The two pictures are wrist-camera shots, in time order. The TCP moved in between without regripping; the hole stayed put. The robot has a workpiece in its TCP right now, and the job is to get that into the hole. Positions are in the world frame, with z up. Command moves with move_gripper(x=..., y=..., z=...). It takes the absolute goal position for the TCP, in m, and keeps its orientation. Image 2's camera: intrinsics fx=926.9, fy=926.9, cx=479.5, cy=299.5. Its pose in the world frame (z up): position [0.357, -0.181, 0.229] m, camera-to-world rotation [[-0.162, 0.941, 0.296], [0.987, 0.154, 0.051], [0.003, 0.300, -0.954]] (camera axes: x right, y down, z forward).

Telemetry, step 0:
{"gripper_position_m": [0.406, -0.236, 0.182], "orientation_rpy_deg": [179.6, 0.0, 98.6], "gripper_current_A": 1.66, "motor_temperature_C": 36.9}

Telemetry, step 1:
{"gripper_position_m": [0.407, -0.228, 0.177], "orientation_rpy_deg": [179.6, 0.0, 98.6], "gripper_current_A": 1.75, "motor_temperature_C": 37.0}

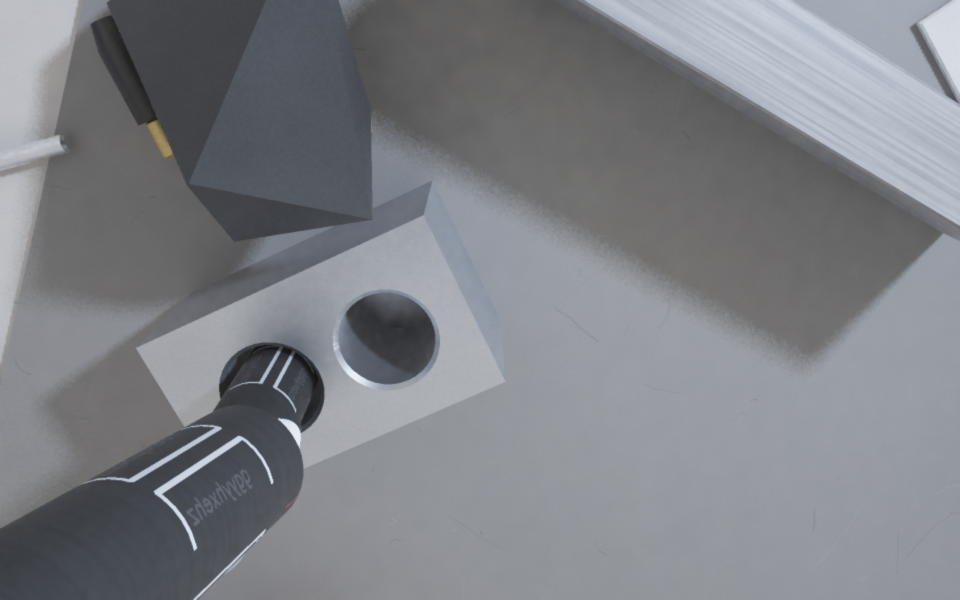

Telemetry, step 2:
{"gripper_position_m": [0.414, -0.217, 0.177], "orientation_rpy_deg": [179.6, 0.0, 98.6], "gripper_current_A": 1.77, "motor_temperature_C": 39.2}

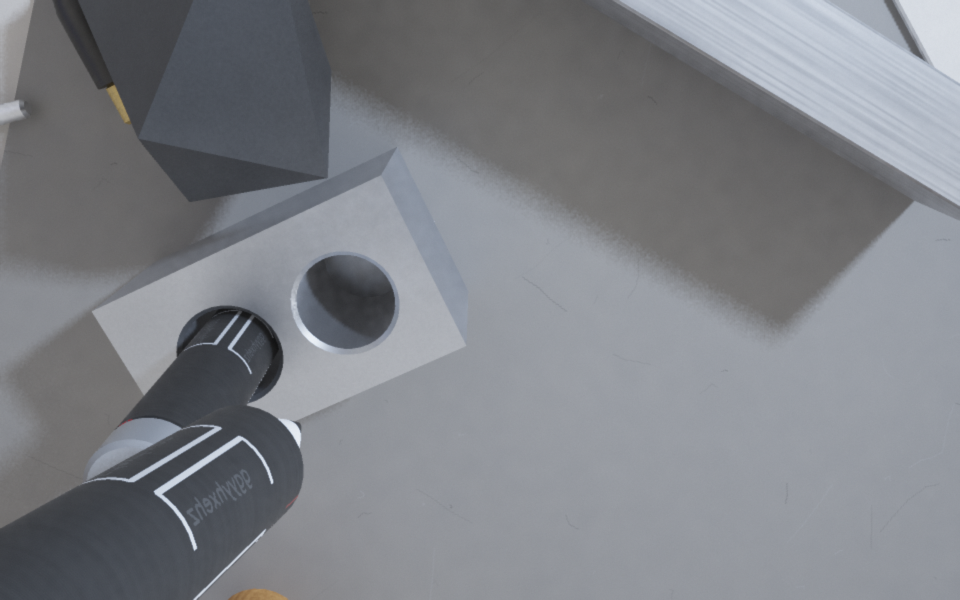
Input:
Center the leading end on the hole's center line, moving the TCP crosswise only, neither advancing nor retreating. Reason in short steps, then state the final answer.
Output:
Now at [0.414, -0.217, 0.177]
Move by [-0.002, 0.000, 0.000]
x: 0.414 - 0.002 = 0.412
y: -0.217 + 0.000 = -0.217
z: 0.177 + 0.000 = 0.177
So: move_gripper(x=0.412, y=-0.217, z=0.177)
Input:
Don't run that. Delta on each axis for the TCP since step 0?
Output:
[0.008, 0.019, -0.005]
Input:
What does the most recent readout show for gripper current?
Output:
1.77 A
